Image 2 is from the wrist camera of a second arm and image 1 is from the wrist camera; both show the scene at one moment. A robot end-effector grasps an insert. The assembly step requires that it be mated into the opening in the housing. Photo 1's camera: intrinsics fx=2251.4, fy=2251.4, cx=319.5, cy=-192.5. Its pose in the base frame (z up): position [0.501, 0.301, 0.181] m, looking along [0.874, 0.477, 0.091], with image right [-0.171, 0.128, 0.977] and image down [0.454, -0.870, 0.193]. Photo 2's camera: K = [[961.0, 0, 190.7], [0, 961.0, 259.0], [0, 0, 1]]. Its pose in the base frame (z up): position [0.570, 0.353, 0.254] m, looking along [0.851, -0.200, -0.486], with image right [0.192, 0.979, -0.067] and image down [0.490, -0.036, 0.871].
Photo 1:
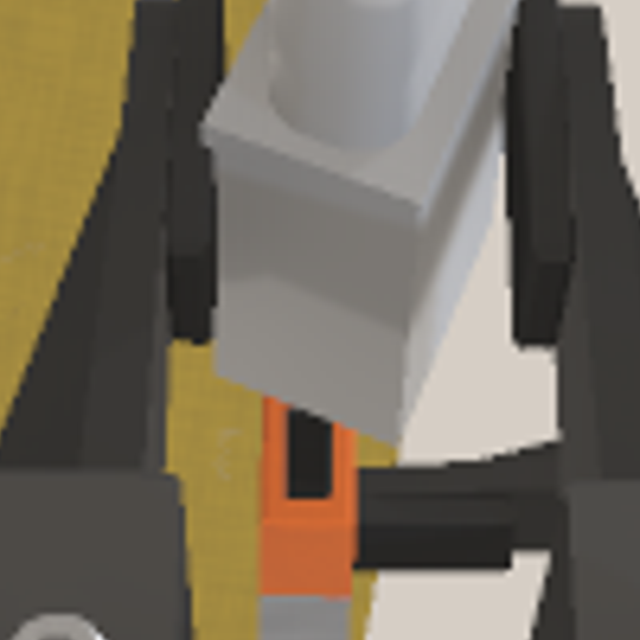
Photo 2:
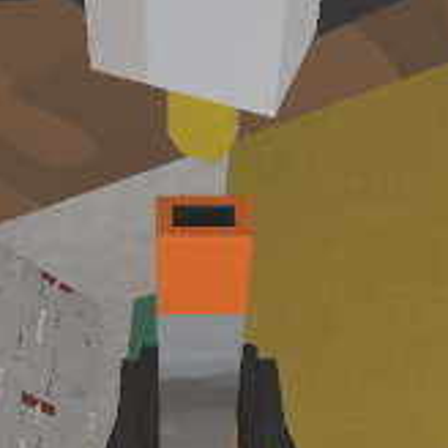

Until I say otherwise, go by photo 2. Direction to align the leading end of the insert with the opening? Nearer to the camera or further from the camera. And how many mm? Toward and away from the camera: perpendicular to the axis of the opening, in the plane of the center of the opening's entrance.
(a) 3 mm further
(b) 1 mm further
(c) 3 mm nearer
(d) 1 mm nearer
a
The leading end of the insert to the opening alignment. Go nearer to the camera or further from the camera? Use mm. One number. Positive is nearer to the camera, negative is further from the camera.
-3
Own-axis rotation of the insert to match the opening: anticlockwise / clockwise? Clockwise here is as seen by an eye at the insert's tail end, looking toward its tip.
anticlockwise
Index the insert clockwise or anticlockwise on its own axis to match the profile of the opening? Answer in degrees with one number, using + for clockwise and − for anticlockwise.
-22.0
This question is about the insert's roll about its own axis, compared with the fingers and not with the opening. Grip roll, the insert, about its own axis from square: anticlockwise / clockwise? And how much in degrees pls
clockwise, 22.0°
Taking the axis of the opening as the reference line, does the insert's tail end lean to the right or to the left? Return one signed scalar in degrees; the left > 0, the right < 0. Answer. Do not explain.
0.0
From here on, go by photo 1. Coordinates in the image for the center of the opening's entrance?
[308, 453]
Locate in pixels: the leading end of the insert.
[351, 385]
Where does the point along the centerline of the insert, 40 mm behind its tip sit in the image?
[371, 23]
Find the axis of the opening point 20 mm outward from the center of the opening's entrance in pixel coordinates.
[312, 313]
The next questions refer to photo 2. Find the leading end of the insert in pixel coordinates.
[202, 154]
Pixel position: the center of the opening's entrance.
[203, 215]
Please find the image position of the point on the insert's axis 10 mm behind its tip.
[205, 66]
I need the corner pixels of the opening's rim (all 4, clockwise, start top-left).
[173, 205], [232, 205], [233, 225], [173, 225]
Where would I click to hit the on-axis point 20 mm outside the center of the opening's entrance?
[208, 58]
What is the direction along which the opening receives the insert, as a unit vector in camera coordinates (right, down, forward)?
[-0.01, 0.64, 0.77]
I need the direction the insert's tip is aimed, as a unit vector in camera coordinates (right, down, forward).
[-0.01, 0.64, 0.77]
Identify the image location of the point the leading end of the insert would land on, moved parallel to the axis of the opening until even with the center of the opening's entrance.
[199, 234]
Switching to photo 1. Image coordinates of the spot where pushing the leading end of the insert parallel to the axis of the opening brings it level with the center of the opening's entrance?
[347, 460]
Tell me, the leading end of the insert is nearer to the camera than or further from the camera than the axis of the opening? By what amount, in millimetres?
0 mm
